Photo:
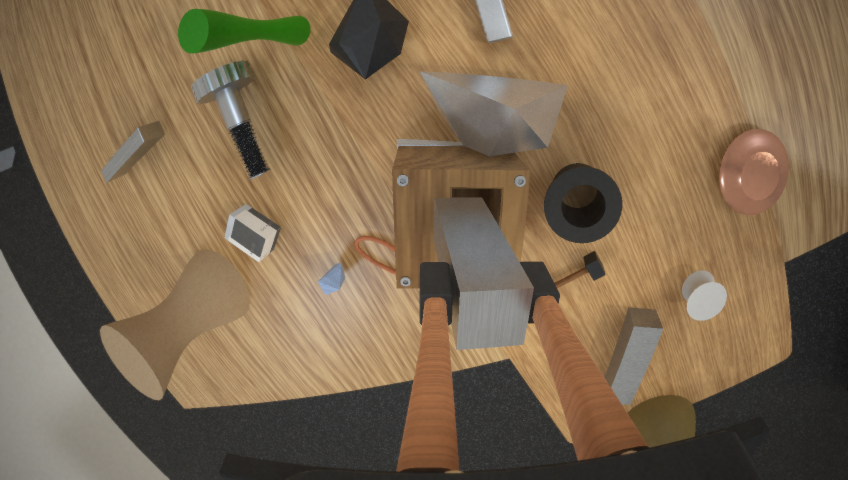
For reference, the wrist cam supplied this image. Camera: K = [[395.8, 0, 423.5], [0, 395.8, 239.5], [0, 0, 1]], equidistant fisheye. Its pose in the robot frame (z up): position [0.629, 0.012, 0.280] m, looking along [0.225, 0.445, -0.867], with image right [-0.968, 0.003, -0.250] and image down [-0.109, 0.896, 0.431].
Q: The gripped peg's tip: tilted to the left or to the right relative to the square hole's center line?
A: Left

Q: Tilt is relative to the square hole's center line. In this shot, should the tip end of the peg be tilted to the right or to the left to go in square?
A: It should be tilted to the right.

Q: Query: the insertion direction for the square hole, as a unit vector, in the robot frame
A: [0.25, 0.00, -0.97]

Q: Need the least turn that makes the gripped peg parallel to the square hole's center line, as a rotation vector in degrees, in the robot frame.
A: [0, 4, 0]

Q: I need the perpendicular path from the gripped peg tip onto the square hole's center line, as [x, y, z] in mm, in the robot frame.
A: [-10.2, -0.9, -2.6]

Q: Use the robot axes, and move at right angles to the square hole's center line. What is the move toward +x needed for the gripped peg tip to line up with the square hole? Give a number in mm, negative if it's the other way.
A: -10
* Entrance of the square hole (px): [476, 212]
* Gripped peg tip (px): [457, 219]
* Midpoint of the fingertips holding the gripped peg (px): [482, 276]
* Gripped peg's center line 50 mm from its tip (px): [475, 268]
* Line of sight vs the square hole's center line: 24 degrees
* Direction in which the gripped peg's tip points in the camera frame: [-0.07, -0.44, 0.89]
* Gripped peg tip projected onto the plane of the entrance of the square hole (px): [456, 213]
